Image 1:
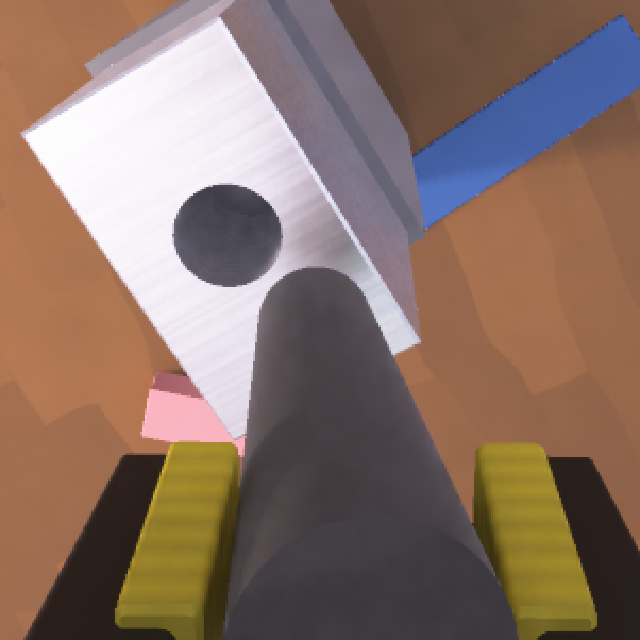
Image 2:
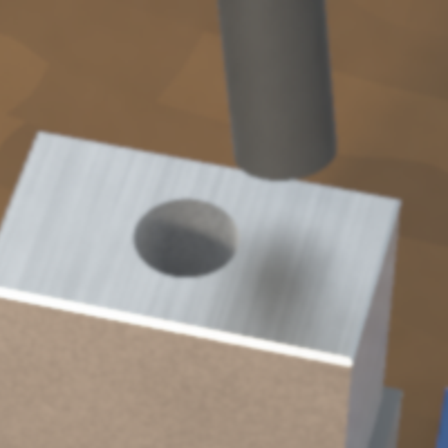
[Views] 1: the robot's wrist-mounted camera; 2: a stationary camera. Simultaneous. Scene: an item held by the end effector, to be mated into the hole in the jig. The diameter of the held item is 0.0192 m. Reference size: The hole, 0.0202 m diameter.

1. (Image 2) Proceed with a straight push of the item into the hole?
Not yet. Swing the item's rear end 6.7° right and 12.8° closer to the camera, pivoting on its tip. Shift the item 18 mm left and 6 mm closer to the camera. Then slide it straight in.
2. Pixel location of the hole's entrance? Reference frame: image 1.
x=227, y=236
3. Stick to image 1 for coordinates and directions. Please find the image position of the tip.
x=315, y=323
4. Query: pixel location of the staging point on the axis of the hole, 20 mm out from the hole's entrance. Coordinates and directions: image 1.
x=211, y=279
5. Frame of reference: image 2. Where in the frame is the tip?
x=285, y=151
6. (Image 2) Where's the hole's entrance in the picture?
x=186, y=238
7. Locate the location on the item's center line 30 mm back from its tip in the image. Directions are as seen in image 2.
x=272, y=10
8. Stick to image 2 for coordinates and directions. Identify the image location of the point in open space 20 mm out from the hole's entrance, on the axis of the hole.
x=187, y=164
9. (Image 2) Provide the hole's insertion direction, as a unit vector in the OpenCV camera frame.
[0.03, 0.58, 0.82]
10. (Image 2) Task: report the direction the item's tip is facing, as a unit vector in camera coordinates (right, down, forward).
[0.13, 0.74, 0.66]
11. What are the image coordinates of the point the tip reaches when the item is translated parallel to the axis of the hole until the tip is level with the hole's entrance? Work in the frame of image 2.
x=282, y=216
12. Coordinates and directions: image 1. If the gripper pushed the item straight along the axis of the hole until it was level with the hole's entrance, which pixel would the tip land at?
x=319, y=281
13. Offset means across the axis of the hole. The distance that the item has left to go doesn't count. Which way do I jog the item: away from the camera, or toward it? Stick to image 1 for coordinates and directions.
toward
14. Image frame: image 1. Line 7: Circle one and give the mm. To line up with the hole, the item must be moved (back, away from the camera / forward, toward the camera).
Forward, toward the camera, 5 mm
